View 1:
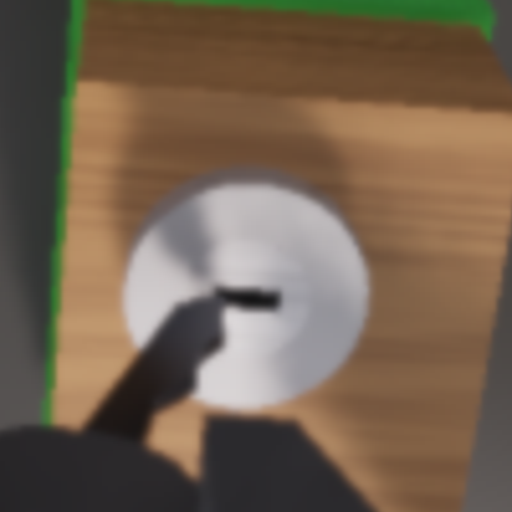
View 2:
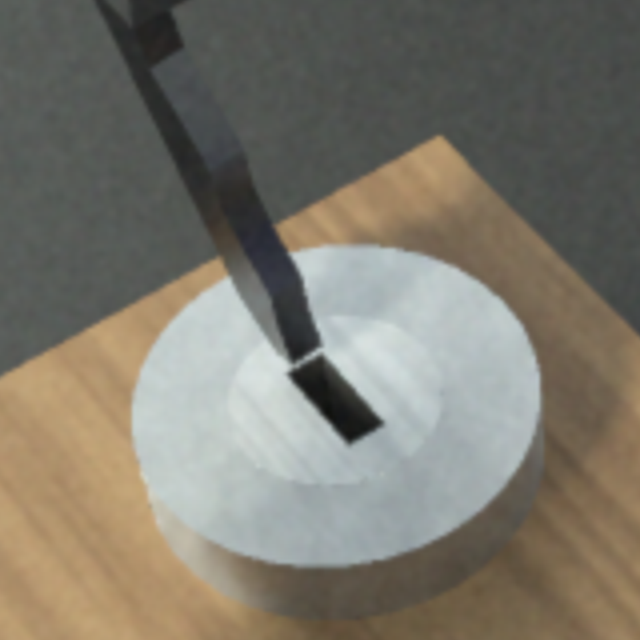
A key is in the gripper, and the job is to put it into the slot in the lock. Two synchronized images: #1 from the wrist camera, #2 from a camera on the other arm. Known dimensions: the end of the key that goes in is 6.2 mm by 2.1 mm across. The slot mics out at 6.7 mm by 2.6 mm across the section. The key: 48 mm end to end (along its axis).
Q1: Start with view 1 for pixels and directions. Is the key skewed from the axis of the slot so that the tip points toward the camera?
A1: Yes
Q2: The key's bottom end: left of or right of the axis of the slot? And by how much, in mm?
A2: Left, 3 mm
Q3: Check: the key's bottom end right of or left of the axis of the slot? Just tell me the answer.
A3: Left
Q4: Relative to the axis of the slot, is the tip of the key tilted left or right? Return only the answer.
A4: Right
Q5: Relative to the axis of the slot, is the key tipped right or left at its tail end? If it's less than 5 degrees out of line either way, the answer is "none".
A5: Left
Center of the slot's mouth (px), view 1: (246, 299)
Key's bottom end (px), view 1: (215, 305)
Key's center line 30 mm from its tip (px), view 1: (101, 463)
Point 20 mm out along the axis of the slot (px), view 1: (256, 391)
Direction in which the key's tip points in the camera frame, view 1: [0.35, -0.45, 0.82]
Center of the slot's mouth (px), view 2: (335, 399)
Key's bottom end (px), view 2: (300, 350)
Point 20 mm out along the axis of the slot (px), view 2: (290, 137)
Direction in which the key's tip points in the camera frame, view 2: [0.33, 0.66, 0.67]
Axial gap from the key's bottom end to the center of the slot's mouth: 2 mm
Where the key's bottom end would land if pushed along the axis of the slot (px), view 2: (304, 368)
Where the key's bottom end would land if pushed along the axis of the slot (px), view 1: (215, 298)
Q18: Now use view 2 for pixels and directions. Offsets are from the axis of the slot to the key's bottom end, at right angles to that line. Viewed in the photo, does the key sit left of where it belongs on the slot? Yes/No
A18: Yes
